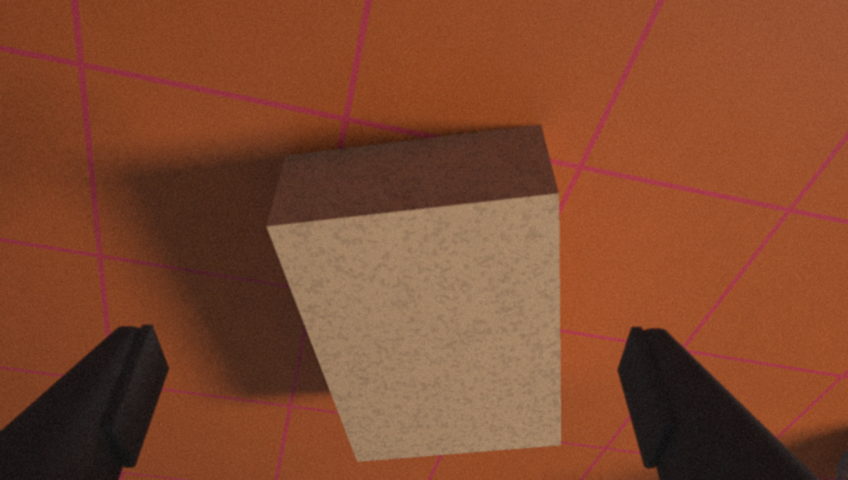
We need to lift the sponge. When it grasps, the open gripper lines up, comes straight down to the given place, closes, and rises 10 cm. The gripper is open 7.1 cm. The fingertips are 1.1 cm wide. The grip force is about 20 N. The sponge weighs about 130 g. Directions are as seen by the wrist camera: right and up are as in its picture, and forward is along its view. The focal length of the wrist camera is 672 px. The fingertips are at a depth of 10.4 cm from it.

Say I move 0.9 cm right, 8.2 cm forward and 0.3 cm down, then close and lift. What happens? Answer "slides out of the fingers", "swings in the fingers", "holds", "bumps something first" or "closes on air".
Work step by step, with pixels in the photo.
Open fingertips: (310, 311) and (567, 312)
Their height above the table: 1.1 cm
Way in: clear.
The fingers overlap it by 1.6 cm from their tips.
Width at the pads: 6.3 cm
Once gripped, the pads press on it about 10° from head-on.
Weight: about 130 g
Center of mass: (437, 315), 0.1 cm horizontally from the middle of where it's gripped
The pads can hold that.
Answer: holds

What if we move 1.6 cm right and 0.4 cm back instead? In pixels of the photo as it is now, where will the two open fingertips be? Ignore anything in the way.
(259, 350) and (738, 352)
